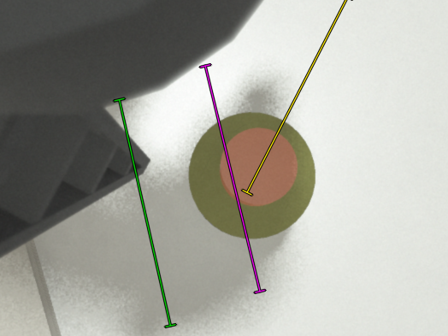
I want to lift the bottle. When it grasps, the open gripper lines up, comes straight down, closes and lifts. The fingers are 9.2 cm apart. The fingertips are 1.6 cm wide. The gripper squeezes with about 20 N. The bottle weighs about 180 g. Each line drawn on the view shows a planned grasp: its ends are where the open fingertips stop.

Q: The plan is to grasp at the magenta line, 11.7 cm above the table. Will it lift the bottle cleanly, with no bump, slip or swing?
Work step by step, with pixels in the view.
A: Open fingertips: (205, 65) and (259, 291)
Way in: clear.
The fingers overlap it by 2.1 cm from their tips.
Width at the pads: 2.7 cm
Once gripped, the pads press on it about 5° from head-on.
Weight: about 180 g
Center of mass: (247, 181), 0.8 cm horizontally from the middle of where it's gripped
The pads can hold that.
Answer: Yes
